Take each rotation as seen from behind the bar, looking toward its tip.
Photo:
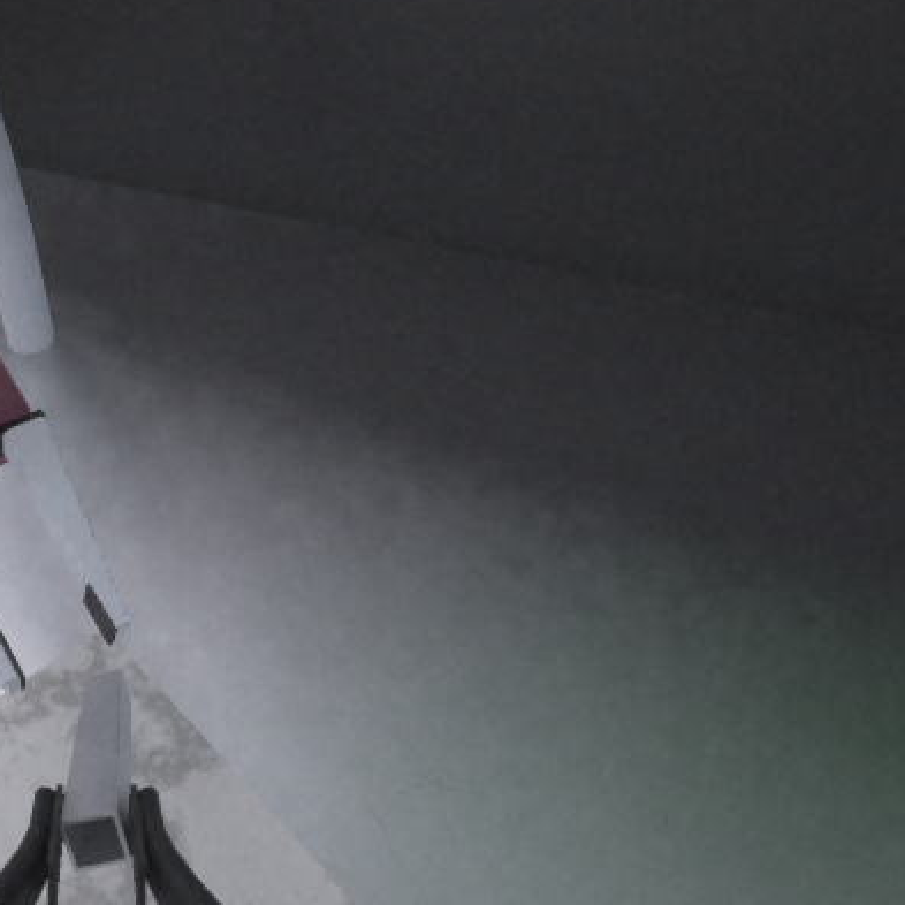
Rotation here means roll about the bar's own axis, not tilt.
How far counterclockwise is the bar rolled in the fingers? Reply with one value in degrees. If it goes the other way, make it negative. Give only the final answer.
15
